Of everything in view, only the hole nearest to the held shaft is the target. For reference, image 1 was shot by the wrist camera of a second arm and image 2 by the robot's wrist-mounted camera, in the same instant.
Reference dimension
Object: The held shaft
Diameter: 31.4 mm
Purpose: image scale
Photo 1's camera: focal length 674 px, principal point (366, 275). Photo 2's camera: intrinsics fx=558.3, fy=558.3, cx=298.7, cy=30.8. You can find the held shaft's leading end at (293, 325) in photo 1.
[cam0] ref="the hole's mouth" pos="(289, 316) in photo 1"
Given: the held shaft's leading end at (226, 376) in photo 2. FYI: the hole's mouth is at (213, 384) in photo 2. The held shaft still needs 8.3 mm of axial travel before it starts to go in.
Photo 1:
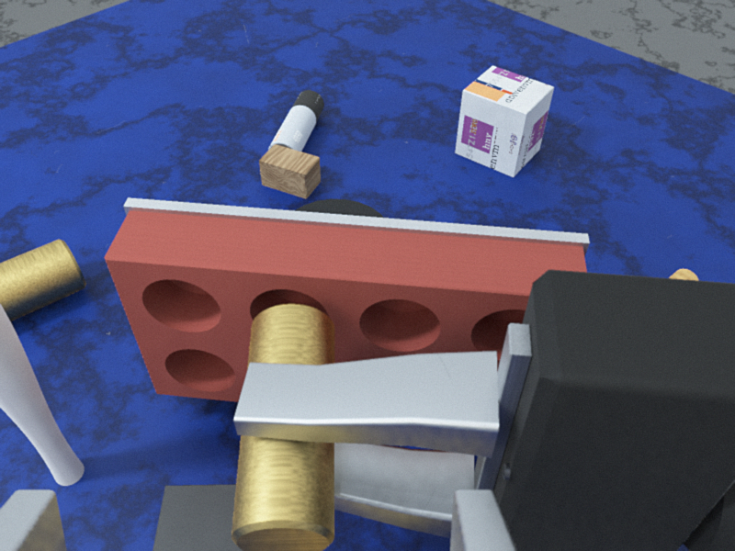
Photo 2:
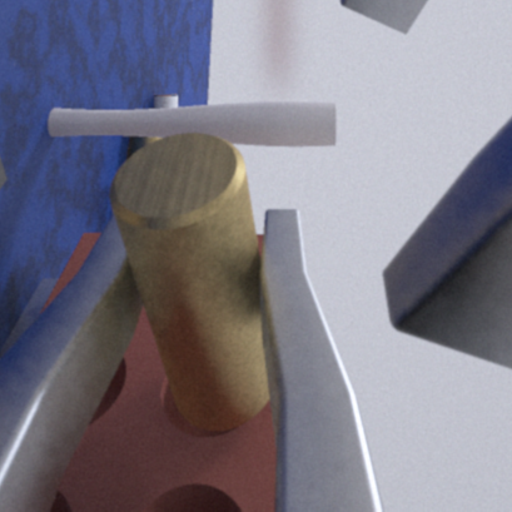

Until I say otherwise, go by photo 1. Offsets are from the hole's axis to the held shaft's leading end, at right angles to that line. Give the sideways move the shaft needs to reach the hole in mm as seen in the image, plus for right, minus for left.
-2 mm

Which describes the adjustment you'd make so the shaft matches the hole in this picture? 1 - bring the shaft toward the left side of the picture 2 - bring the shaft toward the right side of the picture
1

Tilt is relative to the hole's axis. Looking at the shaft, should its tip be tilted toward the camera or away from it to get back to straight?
away

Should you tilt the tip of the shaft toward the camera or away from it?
away

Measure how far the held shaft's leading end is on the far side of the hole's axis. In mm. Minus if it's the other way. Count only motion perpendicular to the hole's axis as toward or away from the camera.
-5

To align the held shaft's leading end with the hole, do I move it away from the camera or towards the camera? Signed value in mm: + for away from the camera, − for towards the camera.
5

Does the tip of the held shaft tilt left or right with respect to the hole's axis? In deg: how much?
9° left

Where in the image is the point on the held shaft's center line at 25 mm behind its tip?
(290, 383)

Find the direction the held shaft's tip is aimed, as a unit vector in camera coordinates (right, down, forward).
[-0.03, -0.77, 0.63]

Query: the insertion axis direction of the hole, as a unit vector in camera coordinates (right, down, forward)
[0.11, -0.72, 0.69]

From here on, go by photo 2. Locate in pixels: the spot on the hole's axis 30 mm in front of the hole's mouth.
(207, 311)

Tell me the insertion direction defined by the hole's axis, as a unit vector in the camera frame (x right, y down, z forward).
[0.00, 0.94, 0.35]

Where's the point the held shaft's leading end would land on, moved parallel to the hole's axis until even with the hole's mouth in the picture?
(227, 395)

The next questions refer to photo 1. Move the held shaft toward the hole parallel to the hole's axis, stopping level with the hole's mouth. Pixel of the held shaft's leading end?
(297, 309)

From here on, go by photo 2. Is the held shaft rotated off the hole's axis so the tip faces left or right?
right

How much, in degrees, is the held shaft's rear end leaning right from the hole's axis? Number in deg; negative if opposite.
-6
